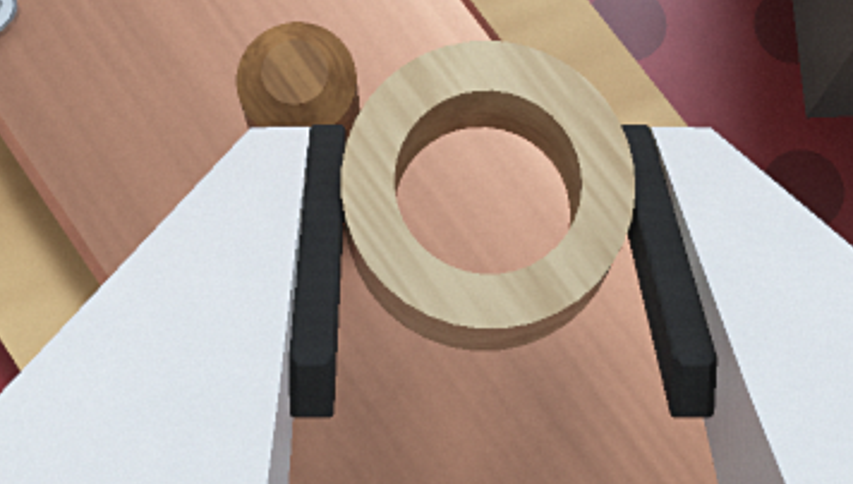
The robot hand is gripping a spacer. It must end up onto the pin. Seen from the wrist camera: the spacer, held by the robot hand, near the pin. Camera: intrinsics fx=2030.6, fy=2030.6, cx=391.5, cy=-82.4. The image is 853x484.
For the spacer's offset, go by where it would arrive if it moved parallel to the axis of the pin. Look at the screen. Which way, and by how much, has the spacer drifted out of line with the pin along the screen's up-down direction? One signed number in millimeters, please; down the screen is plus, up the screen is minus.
+12 mm

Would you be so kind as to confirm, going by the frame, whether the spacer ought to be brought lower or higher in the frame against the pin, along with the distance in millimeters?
Higher, 12 mm

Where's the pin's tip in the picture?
(294, 71)

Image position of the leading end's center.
(482, 212)

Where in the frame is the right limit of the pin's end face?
(328, 71)

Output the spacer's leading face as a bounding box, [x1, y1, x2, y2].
[344, 80, 619, 351]

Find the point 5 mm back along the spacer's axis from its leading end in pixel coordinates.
(485, 195)

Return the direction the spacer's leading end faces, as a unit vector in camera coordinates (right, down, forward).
[0.00, 0.36, 0.93]

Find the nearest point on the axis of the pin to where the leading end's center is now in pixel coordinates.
(288, 40)

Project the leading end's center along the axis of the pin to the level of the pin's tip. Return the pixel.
(478, 236)
